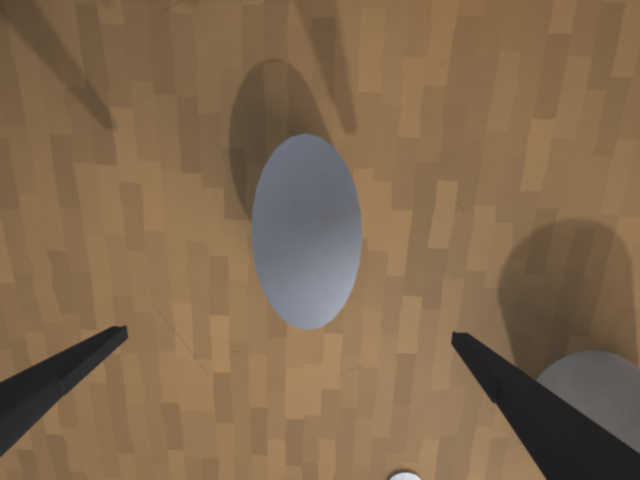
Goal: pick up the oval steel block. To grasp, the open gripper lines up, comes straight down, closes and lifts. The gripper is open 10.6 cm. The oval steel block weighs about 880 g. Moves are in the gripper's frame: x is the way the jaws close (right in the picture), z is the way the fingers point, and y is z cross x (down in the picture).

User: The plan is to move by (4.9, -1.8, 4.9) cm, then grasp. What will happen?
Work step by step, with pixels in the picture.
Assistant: Open fingertips: (290, 243) and (519, 247)
Their height above the table: 2.4 cm
Way in: a finger hits the oval steel block at (285, 245).
Answer: A finger hits the oval steel block on the way in.

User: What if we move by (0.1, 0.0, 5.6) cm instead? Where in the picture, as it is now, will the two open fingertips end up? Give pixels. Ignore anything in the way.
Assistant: (197, 273) and (409, 277)

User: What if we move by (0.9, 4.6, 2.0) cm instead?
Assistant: (191, 406) and (442, 410)

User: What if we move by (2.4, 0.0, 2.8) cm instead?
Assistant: (225, 297) and (482, 301)

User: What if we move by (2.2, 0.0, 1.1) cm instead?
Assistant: (207, 316) and (500, 321)

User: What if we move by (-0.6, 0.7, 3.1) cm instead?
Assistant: (159, 308) and (406, 313)

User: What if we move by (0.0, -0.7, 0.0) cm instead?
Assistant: (125, 311) and (453, 317)
